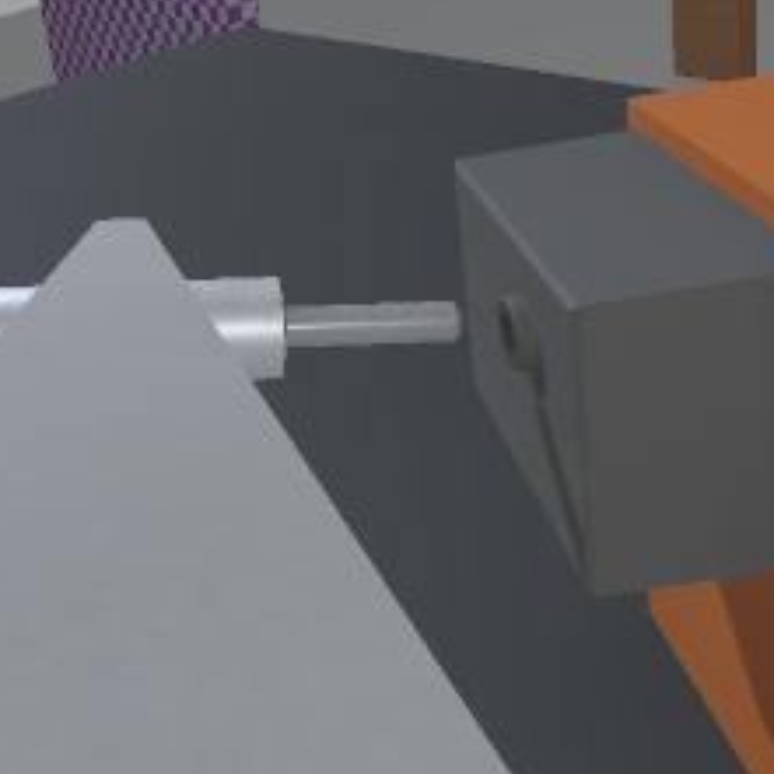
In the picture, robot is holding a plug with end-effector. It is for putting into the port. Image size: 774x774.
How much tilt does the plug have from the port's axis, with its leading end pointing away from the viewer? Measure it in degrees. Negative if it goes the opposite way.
4
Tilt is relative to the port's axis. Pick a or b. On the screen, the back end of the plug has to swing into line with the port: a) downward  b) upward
a
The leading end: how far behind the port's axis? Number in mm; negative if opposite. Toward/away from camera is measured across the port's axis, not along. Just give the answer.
4
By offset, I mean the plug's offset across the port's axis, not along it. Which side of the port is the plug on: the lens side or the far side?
the far side
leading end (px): [458, 320]
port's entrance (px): [508, 334]
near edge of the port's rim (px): [513, 333]
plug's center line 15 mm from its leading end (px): [308, 326]
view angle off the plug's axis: 76°
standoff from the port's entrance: 4 mm
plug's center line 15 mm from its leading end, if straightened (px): [309, 344]
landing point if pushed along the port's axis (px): [495, 314]
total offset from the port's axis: 5 mm
